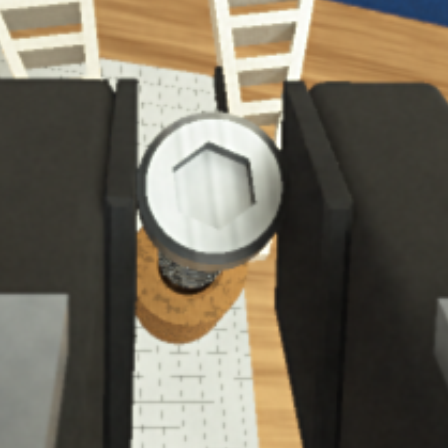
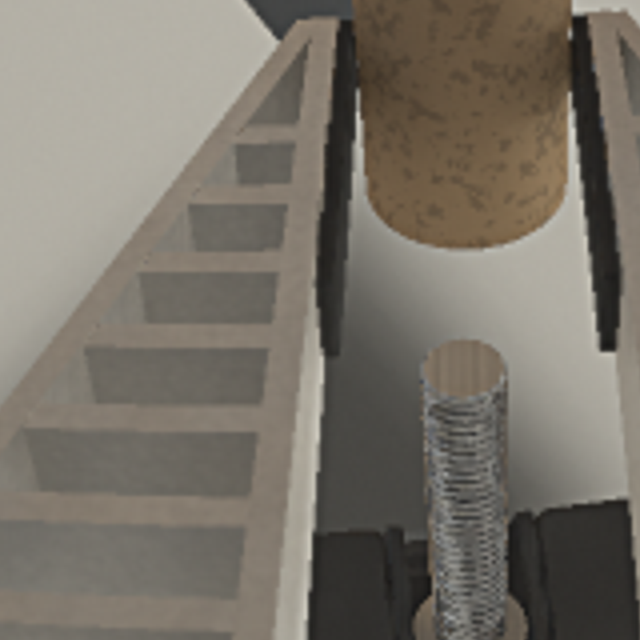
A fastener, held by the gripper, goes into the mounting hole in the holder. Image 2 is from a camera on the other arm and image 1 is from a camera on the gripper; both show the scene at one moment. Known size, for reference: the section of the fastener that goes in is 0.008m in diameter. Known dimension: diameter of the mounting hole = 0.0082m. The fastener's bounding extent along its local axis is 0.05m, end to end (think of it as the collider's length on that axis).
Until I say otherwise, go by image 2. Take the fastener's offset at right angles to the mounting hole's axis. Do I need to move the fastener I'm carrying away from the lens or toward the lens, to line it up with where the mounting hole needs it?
I need to move it toward the lens.
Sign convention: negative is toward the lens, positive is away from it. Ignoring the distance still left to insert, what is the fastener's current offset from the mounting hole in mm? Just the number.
1.3
